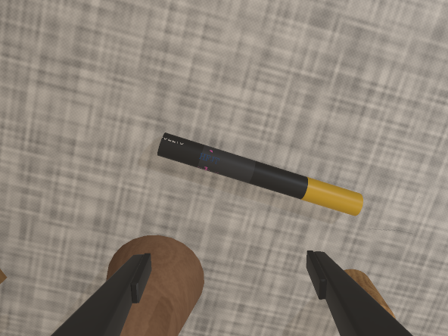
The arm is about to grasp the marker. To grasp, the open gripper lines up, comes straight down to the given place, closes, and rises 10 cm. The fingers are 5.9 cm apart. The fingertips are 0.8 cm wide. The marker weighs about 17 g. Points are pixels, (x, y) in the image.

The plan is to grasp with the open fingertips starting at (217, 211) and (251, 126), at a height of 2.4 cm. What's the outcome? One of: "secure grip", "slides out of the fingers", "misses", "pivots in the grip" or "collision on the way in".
misses
